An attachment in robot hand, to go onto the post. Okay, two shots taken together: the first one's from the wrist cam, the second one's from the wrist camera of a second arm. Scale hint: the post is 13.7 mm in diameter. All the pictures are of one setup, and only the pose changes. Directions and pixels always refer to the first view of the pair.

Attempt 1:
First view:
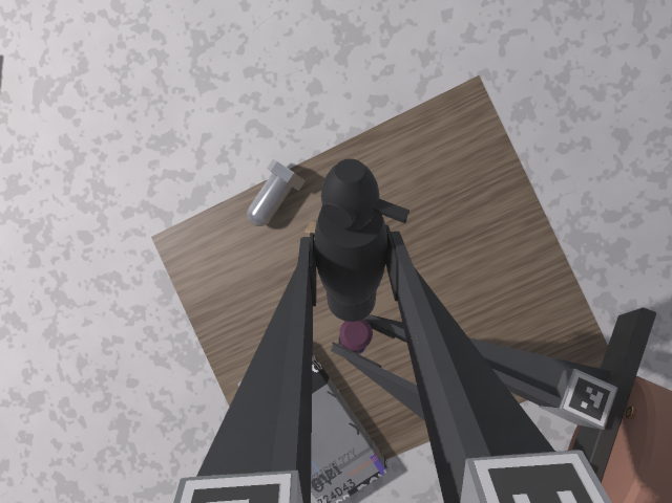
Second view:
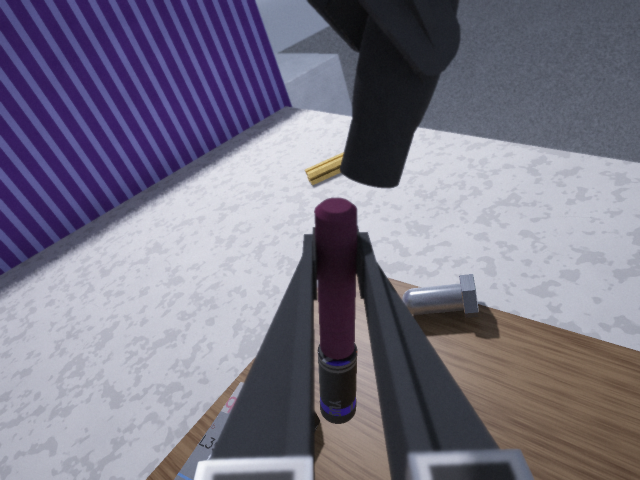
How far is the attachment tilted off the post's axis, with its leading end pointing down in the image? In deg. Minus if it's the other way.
15.7
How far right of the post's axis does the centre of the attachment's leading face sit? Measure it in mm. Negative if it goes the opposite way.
-2.0
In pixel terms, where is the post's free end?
(356, 333)
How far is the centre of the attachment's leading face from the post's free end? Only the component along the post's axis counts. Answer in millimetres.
5.5 mm

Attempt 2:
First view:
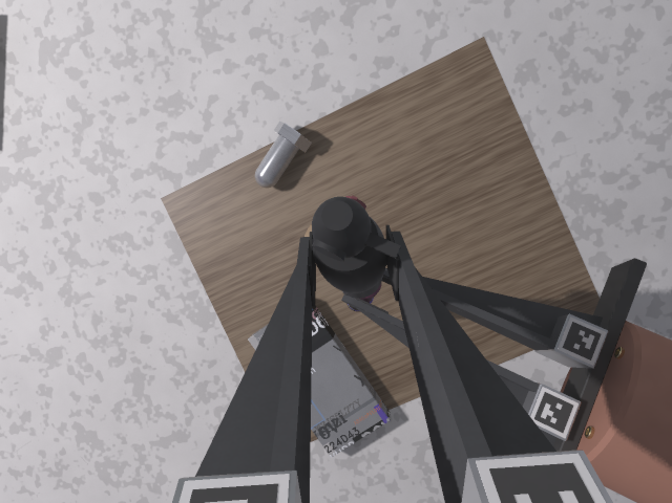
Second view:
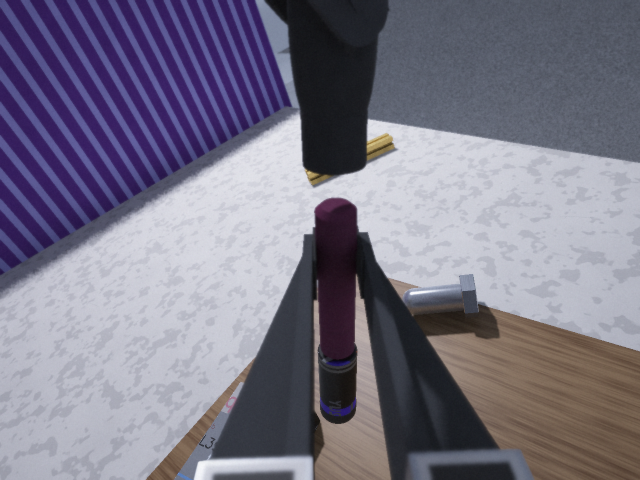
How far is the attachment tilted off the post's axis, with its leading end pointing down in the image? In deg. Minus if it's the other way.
3.2
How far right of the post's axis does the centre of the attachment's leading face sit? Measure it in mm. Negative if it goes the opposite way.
-3.7
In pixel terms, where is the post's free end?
(366, 281)
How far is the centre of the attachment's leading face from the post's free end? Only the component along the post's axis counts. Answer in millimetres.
11.7 mm
